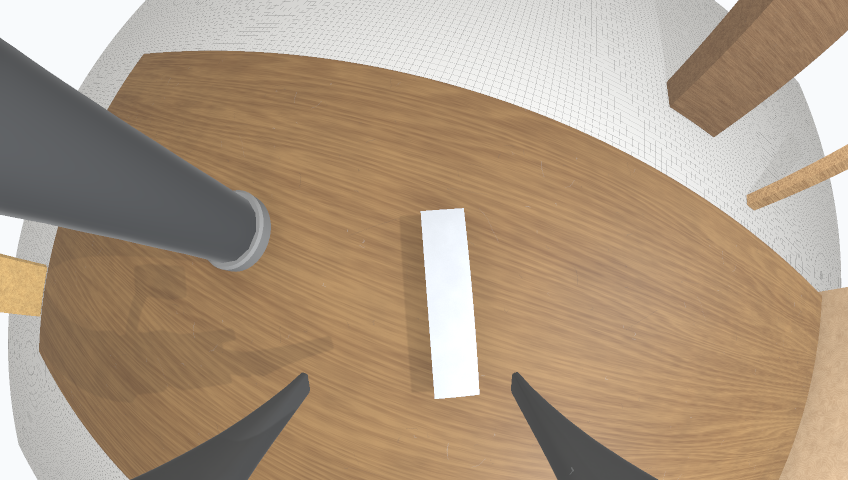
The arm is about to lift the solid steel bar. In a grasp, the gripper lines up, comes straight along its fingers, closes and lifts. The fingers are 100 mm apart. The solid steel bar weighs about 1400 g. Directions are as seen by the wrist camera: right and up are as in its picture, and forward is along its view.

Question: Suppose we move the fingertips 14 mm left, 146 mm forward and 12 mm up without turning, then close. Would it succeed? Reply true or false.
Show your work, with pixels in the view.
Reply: Open fingertips: (348, 302) and (454, 301)
Their height above the table: 9 mm
Way in: a finger hits the solid steel bar at (458, 311).
Answer: false

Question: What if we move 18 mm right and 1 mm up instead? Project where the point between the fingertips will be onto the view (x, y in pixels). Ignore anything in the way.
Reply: (445, 385)

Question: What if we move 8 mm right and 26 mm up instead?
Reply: (424, 337)

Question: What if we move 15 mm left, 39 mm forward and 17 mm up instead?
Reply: (384, 330)
